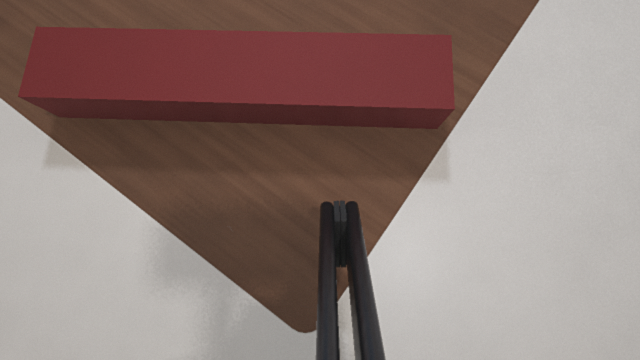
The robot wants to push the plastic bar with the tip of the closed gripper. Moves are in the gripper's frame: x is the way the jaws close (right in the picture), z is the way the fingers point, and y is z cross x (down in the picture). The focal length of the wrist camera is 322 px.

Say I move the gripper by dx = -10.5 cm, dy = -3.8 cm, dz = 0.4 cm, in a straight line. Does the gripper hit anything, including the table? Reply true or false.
false
